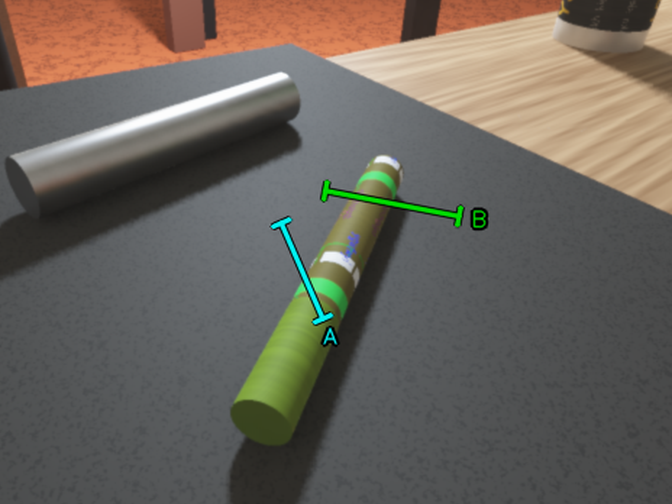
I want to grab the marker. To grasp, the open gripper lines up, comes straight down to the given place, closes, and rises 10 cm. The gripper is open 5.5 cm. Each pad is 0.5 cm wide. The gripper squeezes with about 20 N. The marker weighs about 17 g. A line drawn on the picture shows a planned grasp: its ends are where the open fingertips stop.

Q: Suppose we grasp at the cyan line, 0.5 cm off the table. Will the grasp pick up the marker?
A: No.
